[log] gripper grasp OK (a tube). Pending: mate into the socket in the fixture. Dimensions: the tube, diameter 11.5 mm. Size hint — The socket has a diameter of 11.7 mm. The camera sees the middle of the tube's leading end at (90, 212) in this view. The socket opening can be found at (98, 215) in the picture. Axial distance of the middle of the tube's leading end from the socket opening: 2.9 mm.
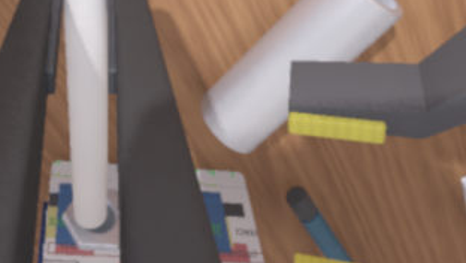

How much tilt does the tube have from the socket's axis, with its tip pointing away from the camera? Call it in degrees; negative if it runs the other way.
3

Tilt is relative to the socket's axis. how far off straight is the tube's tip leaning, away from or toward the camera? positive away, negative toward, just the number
+3°

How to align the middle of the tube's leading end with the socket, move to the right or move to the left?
Right

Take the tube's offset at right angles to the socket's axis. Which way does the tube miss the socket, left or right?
left

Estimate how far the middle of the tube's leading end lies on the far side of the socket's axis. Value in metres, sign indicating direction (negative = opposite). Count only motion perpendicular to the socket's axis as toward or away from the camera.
-0.0015

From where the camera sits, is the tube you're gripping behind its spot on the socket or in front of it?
In front

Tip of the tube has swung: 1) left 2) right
2

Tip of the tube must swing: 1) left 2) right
1

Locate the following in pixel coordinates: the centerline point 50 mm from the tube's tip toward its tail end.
(88, 116)

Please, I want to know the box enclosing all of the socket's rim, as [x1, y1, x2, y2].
[82, 199, 115, 231]

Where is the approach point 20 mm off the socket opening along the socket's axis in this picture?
(105, 178)

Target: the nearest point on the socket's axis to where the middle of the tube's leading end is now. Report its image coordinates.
(99, 210)

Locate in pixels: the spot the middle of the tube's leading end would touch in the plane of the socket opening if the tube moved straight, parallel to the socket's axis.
(89, 217)

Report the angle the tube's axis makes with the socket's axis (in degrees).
7°
